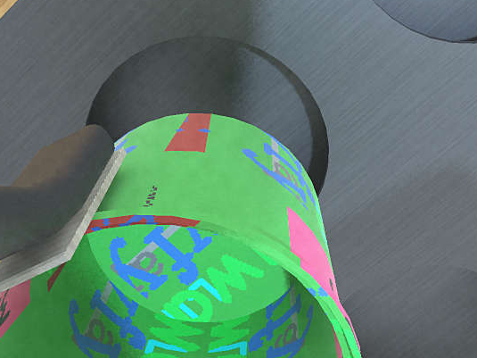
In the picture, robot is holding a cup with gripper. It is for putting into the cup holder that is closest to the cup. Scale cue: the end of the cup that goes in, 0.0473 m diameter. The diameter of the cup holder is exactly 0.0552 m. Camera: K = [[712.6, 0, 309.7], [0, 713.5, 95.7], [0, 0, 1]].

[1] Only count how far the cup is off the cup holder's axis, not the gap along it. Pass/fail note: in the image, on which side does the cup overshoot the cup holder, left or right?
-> Right
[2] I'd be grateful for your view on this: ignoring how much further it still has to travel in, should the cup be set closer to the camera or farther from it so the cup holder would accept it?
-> closer
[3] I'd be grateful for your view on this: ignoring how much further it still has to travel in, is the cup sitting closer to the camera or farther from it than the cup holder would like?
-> farther
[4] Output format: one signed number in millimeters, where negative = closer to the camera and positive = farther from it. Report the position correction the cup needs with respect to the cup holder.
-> -4.5
